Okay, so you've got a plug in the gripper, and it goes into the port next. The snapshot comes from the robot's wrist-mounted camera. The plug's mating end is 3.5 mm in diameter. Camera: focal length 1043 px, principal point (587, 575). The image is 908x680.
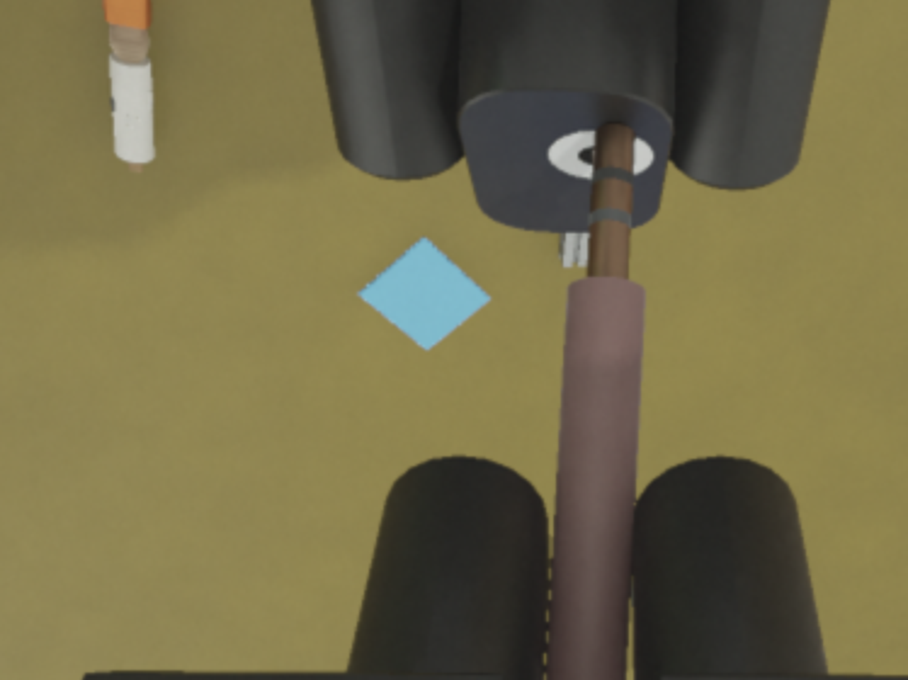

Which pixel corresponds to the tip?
(615, 128)

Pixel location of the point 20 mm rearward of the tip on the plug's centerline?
(602, 362)

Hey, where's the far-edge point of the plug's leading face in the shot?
(614, 136)

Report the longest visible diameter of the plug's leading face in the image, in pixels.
29

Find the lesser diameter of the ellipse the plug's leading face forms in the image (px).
15

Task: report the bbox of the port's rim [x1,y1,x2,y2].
[577, 144, 624, 166]

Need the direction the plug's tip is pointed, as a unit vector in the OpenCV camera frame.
[0.05, -0.99, 0.09]

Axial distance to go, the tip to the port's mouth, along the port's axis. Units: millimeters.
0.2 mm

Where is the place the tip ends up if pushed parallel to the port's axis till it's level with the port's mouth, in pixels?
(615, 126)

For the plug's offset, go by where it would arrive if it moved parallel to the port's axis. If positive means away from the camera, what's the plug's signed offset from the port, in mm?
-5.5 mm

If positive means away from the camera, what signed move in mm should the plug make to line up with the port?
+5.5 mm

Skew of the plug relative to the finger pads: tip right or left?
right

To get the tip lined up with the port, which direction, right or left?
left

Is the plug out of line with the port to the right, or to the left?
right

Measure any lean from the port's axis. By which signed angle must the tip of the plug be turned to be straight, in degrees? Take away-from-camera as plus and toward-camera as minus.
-2°

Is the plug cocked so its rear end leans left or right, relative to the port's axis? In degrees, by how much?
1° left

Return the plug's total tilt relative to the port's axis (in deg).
3
